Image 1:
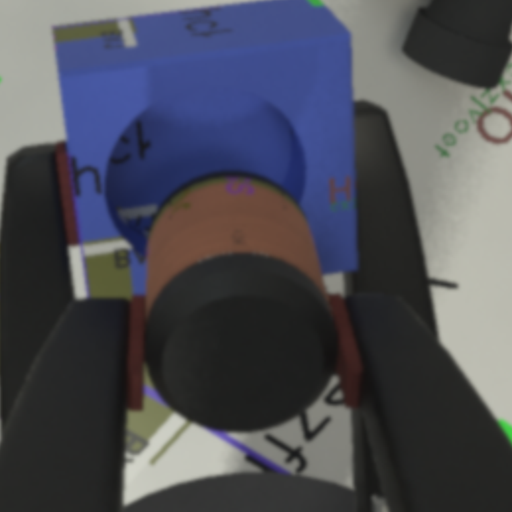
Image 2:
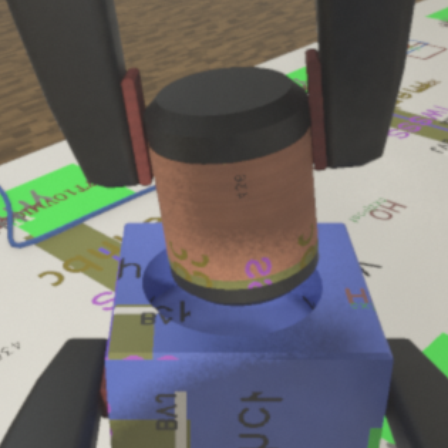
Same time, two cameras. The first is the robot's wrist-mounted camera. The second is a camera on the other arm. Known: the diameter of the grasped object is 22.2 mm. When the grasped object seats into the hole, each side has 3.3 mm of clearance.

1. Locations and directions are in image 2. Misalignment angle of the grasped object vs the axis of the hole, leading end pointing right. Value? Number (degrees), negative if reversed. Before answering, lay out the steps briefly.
Leading end at (245, 270)
20 mm back along its center line: (230, 150)
If it were straight, that would be at (250, 149)
The difference has a component of 19.8 px left
At about 7.22 px/mm, that's 19.8 / 7.22 = 2.7 mm
Its back end leans asin(2.7 / 20) = 8° that way, so its leading end points right
So: 8
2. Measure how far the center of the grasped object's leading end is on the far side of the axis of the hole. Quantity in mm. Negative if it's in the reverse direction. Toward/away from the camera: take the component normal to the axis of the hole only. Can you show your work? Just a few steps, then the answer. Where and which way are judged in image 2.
Image 2: leading end at (245, 270), hole at (231, 279)
Image 1: leading end at (228, 236), hole at (206, 181)
Let g be the gap along the axis, d the offset away from image 2's camera, and s the offset to the right in image 2
s ≈ 2.0 mm
In image 2 it looks 1.5 mm out along the axis: 0.83 g + 0.56 d - 0.01 s = 1.5
In image 1 it looks 8.1 mm out along the axis: 0.48 g - 0.83 d + 0.29 s = 8.1
Solving: g = 5.7 mm, d = -5.8 mm
So: -5.8
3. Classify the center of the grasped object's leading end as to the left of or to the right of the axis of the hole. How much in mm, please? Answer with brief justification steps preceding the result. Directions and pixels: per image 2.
Leading end at (245, 270), hole at (231, 279)
Gap along the axis ≈ 5.7 mm
Pushed straight in, it lands at (244, 301)
Its miss has a component of 13.0 px right
Scale that way ≈ 6.37 px/mm
Offset = 13.0 / 6.37 = 2.0 mm
So: 2.0 mm right
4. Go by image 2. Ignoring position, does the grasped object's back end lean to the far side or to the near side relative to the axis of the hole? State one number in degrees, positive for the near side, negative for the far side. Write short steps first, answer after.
If it were straight, the grasped object would be seen about 57° from end-on
It's seen about 57° from end-on
Its back end leans 57 - 57 = 0°
So: 0
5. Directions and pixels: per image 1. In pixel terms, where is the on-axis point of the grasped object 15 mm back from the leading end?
(235, 296)
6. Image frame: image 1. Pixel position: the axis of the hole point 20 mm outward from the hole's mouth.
(235, 254)
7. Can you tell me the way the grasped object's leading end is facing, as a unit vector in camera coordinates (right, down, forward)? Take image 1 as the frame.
[-0.02, -0.34, 0.94]
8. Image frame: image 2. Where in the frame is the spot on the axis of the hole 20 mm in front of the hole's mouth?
(235, 167)
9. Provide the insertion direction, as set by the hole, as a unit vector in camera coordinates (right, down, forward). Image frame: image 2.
[0.00, 0.88, 0.47]
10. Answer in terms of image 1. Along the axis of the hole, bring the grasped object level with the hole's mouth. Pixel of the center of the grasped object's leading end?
(220, 216)
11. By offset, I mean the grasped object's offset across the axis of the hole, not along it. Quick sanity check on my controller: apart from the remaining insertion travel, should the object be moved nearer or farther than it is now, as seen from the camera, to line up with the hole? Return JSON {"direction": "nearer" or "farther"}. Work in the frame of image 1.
{"direction": "nearer"}
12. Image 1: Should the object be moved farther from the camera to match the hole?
No
